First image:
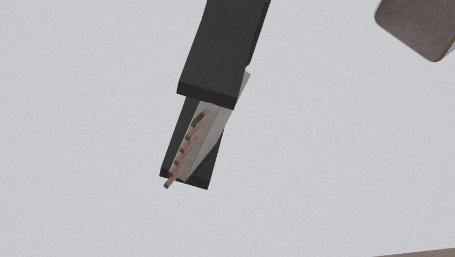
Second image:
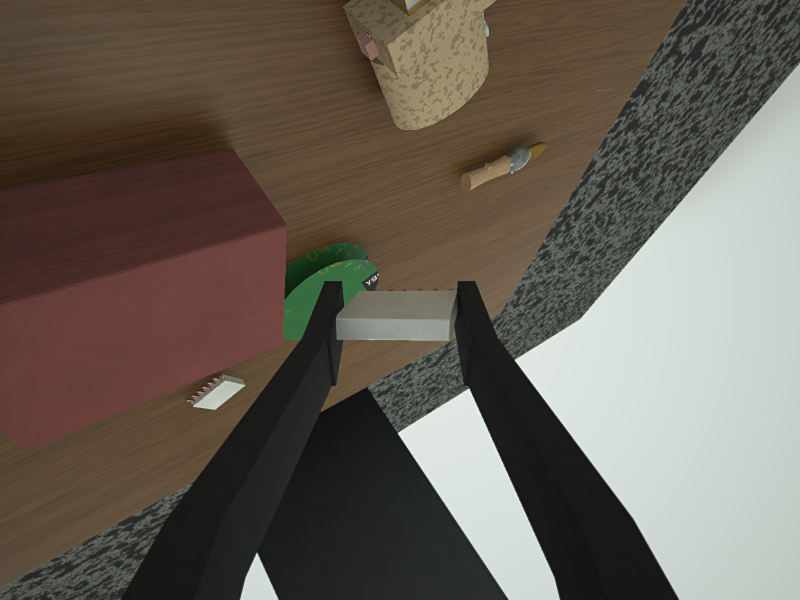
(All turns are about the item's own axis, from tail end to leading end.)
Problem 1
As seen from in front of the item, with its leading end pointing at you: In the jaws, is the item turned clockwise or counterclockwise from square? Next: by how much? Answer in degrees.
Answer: clockwise, 4°

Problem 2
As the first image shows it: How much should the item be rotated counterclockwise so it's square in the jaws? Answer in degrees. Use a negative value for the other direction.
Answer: +4

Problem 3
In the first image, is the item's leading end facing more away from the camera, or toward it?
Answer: toward

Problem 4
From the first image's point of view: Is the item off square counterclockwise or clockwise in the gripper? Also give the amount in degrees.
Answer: clockwise, 4°
